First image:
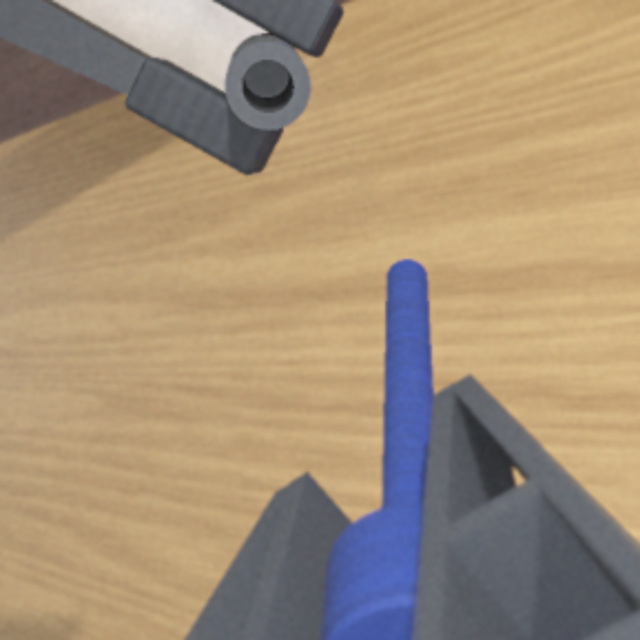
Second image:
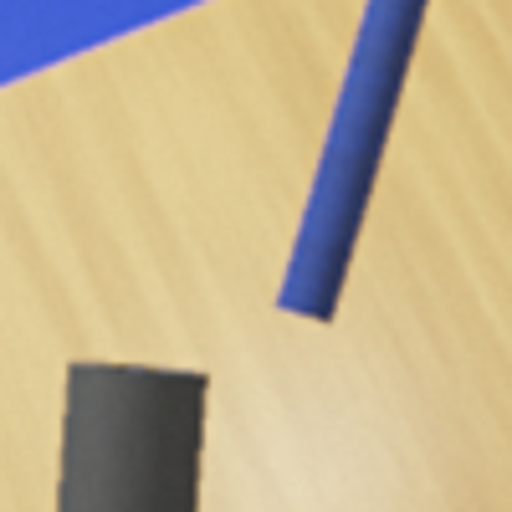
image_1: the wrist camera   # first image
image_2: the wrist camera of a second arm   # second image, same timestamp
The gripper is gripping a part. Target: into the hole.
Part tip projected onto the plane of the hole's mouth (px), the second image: (299, 366)
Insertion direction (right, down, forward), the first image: [-0.11, -0.32, 0.94]
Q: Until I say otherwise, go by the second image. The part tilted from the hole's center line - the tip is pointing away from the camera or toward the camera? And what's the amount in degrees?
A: Away, 1 degree
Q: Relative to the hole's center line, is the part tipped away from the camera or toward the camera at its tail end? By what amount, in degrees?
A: Toward, 1 degree
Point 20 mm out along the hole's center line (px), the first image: (270, 101)
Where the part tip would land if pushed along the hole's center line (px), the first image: (403, 270)
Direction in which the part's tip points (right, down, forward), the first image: [0.00, -0.49, 0.87]
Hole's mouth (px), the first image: (268, 86)
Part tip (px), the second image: (303, 316)
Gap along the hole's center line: 4.2 mm
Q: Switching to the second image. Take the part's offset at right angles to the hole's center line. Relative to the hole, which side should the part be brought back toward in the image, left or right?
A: Left
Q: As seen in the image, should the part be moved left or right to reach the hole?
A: Left
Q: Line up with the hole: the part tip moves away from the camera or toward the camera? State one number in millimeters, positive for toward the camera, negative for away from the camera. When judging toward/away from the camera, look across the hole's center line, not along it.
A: 25.5
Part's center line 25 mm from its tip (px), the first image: (408, 372)
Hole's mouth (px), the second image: (138, 367)
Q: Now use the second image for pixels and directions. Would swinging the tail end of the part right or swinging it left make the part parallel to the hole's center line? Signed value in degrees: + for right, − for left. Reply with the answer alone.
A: -12
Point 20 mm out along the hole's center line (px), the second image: (160, 91)
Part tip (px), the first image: (407, 278)
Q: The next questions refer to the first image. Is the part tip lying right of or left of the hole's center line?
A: Right
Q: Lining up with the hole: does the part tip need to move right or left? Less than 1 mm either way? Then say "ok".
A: Left
